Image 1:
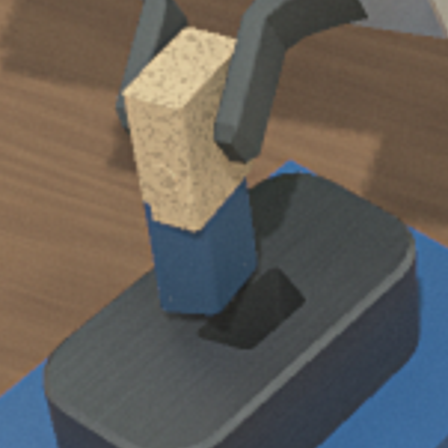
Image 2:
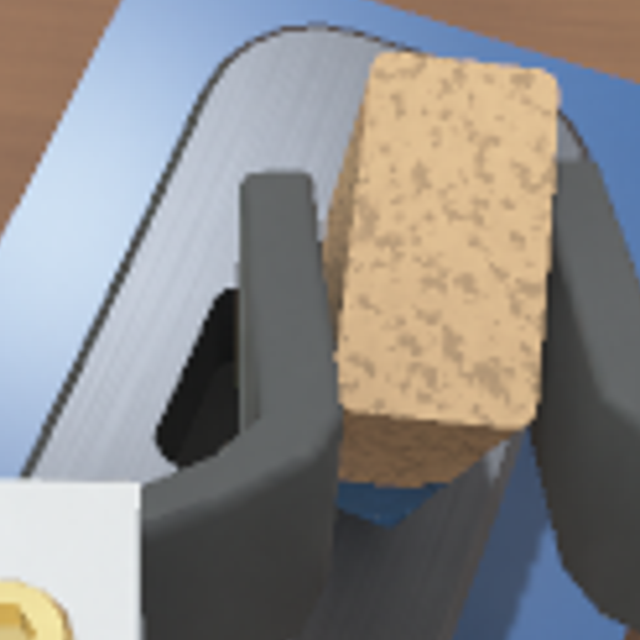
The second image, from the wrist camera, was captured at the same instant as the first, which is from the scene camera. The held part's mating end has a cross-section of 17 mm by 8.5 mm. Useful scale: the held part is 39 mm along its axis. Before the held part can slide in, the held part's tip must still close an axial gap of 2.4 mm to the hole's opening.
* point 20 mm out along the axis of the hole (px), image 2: [248, 289]

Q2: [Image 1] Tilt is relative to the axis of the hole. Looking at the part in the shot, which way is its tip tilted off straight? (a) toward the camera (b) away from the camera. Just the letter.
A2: a

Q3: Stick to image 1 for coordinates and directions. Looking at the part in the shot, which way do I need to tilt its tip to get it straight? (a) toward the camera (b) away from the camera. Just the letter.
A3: b

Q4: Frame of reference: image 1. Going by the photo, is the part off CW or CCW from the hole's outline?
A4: It's off 14° CCW.

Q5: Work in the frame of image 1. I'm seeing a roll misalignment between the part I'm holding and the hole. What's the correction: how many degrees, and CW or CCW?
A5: 14° CW
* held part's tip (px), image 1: [214, 283]
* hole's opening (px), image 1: [256, 312]
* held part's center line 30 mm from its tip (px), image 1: [190, 120]
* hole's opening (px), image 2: [244, 386]
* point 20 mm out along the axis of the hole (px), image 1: [244, 216]
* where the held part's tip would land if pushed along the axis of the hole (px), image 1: [215, 294]

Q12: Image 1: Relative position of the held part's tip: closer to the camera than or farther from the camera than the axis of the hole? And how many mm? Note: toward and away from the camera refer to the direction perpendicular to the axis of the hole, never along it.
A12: farther, 4.7 mm

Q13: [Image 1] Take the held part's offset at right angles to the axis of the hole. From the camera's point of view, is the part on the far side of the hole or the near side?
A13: The far side
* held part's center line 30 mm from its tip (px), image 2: [421, 285]
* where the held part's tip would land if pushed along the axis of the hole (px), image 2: [348, 409]
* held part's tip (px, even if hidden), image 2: [351, 399]

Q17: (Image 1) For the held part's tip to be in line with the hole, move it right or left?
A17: right

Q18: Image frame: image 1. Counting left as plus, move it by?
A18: -5.6 mm
